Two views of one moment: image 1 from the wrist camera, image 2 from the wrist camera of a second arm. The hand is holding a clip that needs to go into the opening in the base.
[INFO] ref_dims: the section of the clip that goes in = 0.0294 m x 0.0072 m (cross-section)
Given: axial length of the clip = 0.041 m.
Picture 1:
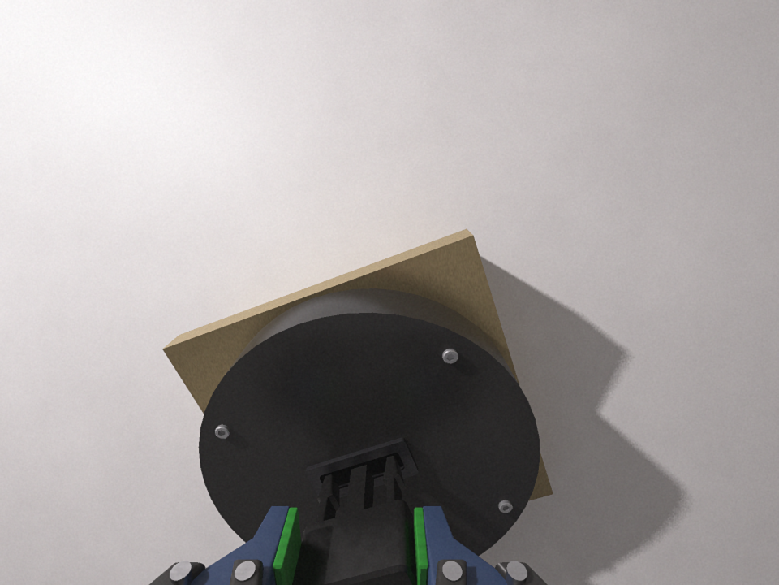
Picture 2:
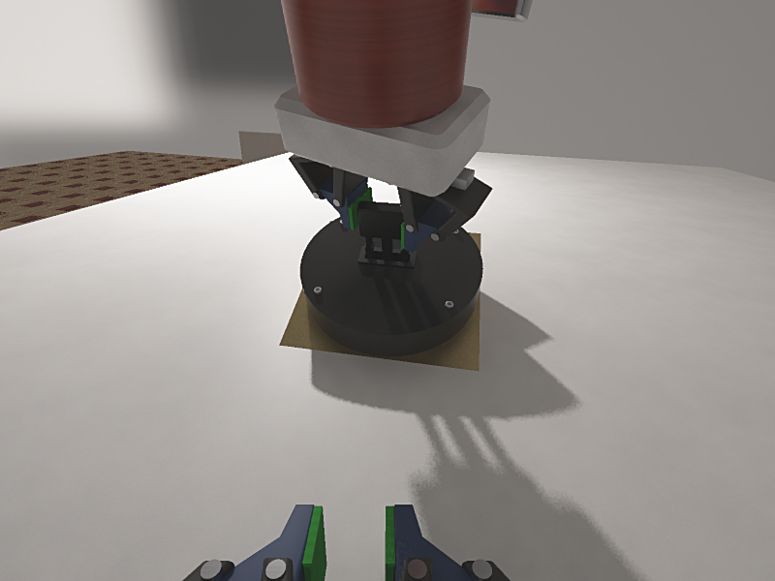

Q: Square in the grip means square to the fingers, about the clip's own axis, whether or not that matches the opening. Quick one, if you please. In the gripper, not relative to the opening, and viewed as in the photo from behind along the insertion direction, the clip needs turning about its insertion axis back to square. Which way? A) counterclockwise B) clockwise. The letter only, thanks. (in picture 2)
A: B

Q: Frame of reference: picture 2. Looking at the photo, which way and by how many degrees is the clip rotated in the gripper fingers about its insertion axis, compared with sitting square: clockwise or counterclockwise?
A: counterclockwise, 21°

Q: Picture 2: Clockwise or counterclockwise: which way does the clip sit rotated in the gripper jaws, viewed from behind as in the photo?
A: Counterclockwise
